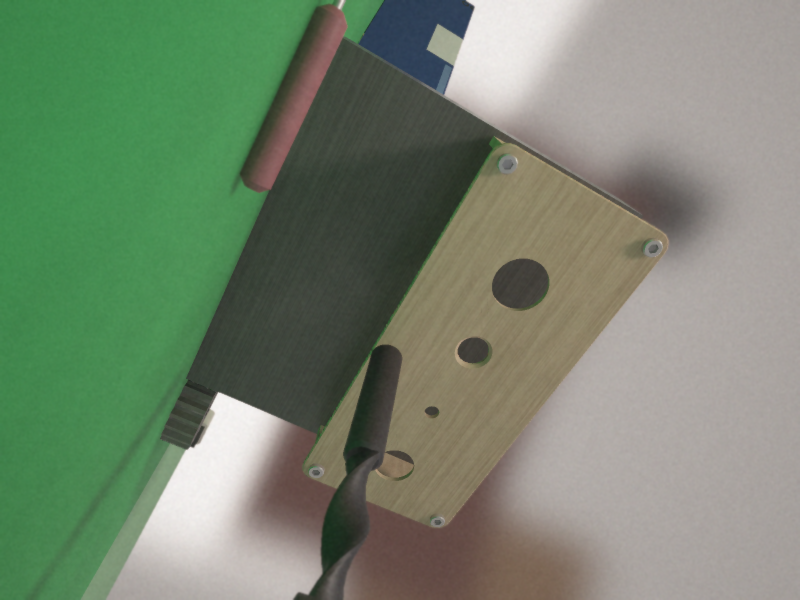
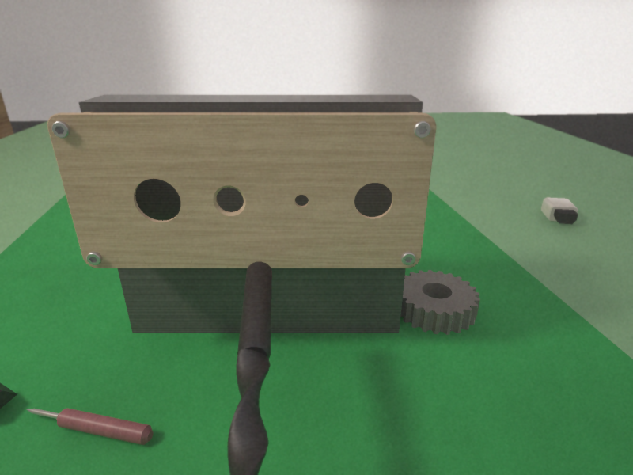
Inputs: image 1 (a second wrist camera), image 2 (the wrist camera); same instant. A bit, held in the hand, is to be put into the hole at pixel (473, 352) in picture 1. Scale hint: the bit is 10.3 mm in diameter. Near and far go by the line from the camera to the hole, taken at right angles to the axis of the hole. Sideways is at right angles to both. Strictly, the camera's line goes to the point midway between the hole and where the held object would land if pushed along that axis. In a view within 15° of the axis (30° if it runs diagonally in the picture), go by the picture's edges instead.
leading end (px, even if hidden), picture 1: (387, 356)
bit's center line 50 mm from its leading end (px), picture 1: (360, 467)
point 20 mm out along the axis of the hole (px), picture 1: (481, 385)
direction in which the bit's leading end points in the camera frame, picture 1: [0.11, -0.45, 0.89]
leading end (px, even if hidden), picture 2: (259, 270)
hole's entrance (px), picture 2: (229, 201)
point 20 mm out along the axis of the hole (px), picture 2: (219, 221)
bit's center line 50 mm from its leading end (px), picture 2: (253, 363)
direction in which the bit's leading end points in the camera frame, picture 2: [-0.08, -0.50, 0.86]
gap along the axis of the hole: 7.8 mm
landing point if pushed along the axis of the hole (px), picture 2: (261, 261)
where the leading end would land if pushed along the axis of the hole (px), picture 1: (387, 344)

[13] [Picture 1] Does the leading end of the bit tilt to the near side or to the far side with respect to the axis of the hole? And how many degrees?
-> near side, 1 deg

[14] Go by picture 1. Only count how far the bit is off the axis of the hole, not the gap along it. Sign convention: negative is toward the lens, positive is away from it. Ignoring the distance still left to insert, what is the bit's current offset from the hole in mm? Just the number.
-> -6.1

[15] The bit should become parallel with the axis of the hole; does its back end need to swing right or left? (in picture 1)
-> right

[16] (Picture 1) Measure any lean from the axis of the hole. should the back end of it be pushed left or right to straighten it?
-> right

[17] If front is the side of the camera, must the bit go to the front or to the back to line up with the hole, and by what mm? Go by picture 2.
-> To the front, 21.3 mm.

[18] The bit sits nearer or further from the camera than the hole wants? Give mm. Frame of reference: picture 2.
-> Further, 21.3 mm.

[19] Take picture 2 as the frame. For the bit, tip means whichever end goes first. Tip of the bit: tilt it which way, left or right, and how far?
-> 6° to the right

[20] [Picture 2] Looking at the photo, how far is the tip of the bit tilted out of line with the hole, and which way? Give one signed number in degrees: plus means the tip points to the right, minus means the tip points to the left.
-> -6°
